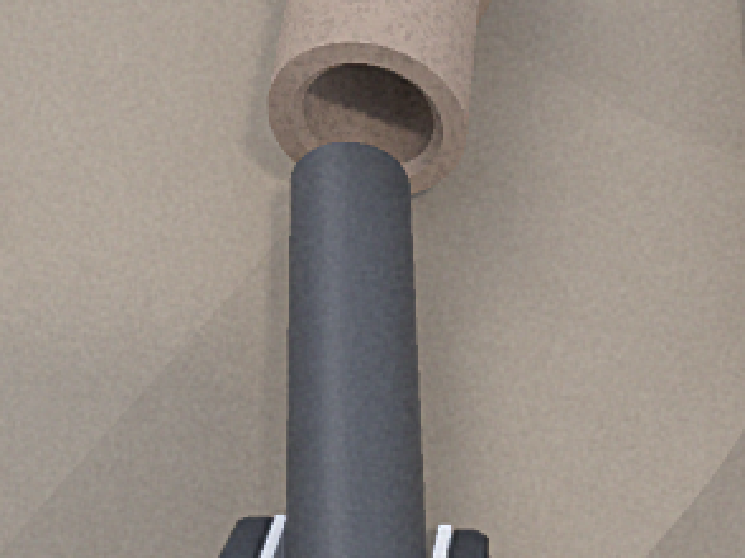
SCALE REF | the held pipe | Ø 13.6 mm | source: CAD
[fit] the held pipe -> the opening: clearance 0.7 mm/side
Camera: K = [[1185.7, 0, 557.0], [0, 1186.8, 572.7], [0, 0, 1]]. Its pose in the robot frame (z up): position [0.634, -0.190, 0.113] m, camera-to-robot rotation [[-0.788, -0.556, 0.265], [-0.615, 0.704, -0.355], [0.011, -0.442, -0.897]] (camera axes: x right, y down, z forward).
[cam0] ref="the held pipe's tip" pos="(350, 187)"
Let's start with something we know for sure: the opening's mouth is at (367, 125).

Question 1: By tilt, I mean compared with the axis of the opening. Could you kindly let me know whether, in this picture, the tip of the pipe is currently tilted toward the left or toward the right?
The tip is tilted toward the left.
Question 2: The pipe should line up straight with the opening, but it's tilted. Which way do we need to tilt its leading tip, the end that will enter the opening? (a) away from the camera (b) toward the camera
b
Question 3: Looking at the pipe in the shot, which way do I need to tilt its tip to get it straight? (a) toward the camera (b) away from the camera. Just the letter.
a
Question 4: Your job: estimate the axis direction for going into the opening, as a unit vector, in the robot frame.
[0.59, -0.81, 0.00]
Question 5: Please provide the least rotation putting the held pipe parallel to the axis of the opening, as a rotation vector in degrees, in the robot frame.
[0, 0, -7]
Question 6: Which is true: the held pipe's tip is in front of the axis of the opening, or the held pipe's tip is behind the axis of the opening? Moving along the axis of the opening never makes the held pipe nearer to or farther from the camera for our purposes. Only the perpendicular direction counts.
behind
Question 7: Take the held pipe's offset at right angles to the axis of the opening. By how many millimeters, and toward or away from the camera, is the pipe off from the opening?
3.7 mm away from the camera.
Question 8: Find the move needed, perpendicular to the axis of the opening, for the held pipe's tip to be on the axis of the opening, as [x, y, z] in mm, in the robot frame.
[-1.4, -1.0, 3.3]
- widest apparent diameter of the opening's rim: 134 px
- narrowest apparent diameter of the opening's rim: 99 px
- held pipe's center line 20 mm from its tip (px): (353, 326)
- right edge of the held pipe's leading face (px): (409, 194)
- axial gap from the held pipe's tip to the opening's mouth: 6.2 mm
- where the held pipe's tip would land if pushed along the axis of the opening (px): (356, 147)
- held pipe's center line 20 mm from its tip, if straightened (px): (330, 327)
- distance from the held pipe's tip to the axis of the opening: 3.8 mm
